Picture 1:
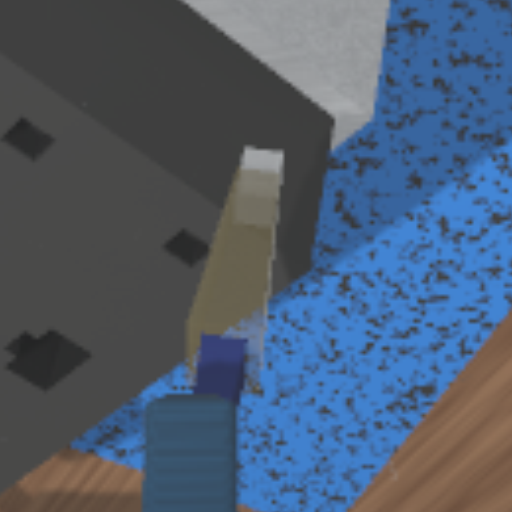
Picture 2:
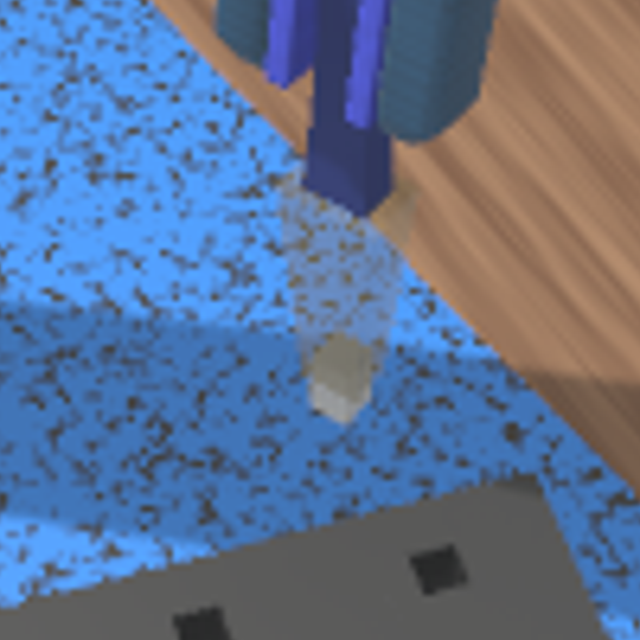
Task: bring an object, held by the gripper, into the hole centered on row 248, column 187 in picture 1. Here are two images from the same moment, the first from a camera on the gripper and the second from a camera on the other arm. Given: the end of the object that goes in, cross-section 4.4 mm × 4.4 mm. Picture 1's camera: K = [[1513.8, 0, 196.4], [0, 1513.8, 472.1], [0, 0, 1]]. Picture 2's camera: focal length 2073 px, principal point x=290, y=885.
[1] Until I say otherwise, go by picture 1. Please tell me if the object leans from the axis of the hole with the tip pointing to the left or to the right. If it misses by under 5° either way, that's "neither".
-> neither

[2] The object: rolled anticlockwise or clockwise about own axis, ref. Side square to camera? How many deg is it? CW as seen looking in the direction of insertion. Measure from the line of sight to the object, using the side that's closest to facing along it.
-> Hard to tell from this view: probably between 23° clockwise and 15° anticlockwise. A closer look or another angle would help.

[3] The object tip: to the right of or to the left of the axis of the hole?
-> right

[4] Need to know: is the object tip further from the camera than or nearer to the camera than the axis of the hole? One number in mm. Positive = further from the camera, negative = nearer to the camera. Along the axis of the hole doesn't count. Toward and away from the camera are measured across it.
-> -19

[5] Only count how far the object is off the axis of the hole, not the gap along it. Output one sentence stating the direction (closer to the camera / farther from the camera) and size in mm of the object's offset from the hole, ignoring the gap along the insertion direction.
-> The object is 19 mm closer to the camera.
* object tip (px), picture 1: x=263, y=163
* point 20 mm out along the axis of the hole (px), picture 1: x=158, y=370
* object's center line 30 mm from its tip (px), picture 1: x=222, y=363
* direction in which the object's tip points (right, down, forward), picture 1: [0.16, -0.80, 0.58]
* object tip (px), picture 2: x=340, y=403
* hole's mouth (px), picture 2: x=440, y=569
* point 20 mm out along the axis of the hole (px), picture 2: x=454, y=440
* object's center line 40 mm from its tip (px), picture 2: x=351, y=92
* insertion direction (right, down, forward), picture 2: [0.00, 0.44, 0.90]
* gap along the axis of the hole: 3 mm
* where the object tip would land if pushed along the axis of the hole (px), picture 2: x=340, y=421
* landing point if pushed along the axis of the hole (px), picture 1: x=267, y=146
